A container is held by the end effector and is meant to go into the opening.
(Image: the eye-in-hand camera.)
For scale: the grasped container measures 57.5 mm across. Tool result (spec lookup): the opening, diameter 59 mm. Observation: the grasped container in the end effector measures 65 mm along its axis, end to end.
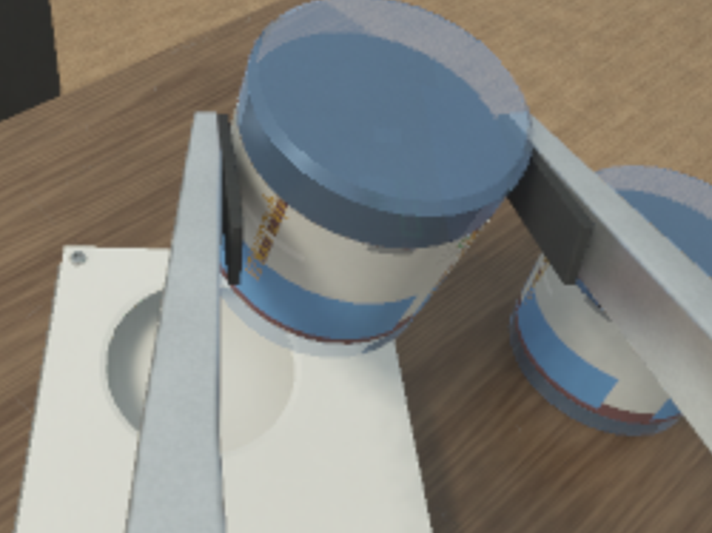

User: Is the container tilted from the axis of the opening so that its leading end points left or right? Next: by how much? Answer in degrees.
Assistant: left, 7 degrees
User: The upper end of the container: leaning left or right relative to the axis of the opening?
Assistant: right
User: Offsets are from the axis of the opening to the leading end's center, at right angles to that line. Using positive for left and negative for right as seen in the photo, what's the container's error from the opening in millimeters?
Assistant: -28 mm
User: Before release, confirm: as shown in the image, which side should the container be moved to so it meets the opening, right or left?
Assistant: Left
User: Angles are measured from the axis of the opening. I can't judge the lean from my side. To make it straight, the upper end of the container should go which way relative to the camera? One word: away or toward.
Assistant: away
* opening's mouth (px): (200, 359)
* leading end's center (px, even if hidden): (312, 254)
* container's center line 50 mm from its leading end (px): (369, 135)
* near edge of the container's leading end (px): (304, 350)
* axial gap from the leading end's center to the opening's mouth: 58 mm
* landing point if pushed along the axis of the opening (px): (290, 369)
